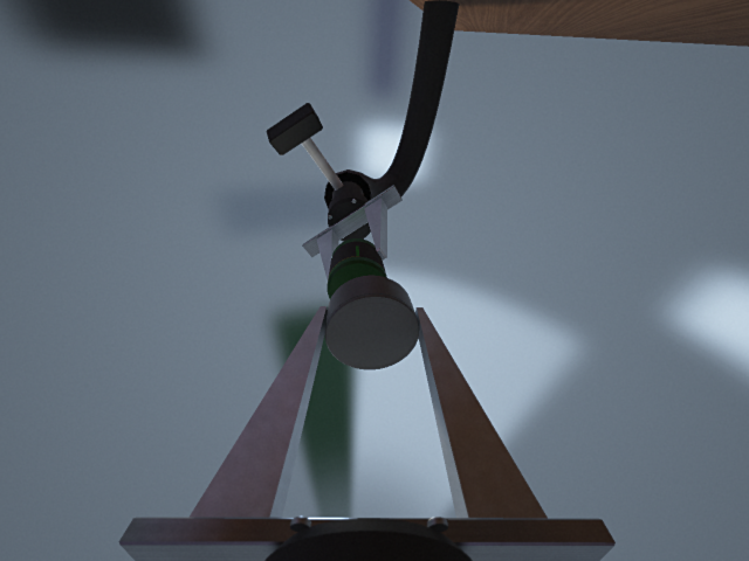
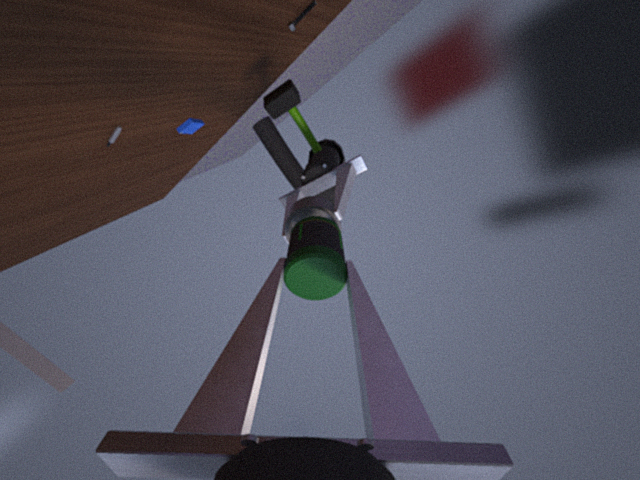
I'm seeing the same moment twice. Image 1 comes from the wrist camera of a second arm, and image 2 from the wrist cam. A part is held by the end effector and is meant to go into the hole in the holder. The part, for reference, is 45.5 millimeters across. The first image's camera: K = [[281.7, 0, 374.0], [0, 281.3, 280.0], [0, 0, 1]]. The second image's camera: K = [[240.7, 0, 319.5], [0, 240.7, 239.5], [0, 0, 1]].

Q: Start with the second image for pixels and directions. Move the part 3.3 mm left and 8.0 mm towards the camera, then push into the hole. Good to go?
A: Not yet. That move goes the wrong way. Tilt the part's rear end 2° towards the camera, pivoting on its leading end. Shift the part 3.3 mm left and 8.0 mm away from the camera. Then slide it straight in.
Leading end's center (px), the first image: [358, 289]
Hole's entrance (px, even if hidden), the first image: [370, 312]
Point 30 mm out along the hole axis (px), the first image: [367, 289]
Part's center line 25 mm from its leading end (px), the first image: [357, 275]
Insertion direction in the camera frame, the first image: [0.08, 0.47, -0.88]
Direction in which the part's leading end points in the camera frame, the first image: [0.08, 0.43, -0.90]
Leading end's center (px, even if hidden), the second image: [316, 237]
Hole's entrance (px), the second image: [312, 232]
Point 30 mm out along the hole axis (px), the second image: [311, 249]
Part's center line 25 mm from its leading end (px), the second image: [315, 254]
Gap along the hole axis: 22.3 mm
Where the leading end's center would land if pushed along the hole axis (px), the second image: [316, 225]
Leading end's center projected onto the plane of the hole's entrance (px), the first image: [359, 306]
